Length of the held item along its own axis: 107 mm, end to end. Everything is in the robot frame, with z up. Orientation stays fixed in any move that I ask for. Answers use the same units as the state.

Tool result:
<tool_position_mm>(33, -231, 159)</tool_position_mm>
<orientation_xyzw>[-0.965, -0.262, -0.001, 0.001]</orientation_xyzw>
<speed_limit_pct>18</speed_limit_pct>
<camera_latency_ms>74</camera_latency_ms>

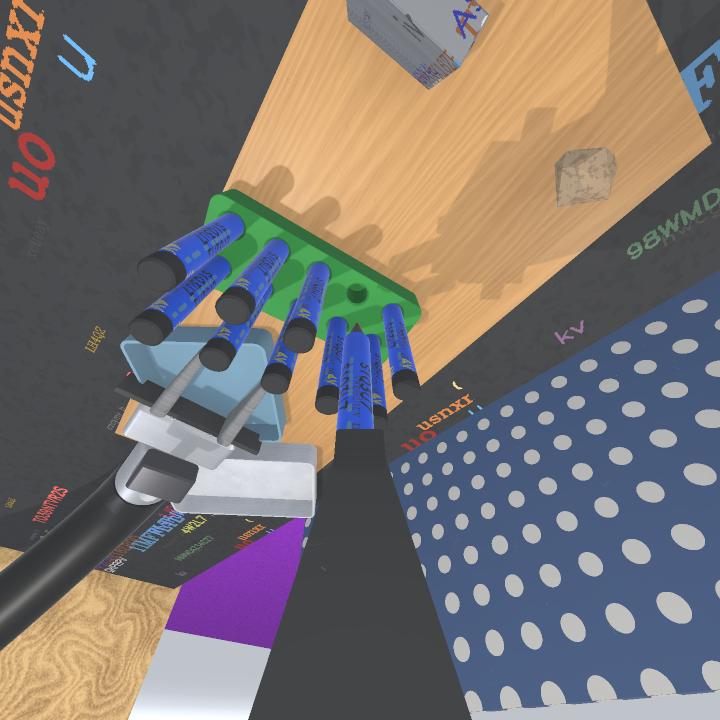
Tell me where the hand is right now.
(33, -231, 159)

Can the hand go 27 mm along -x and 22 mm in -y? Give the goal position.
(6, -253, 159)

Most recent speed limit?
18%
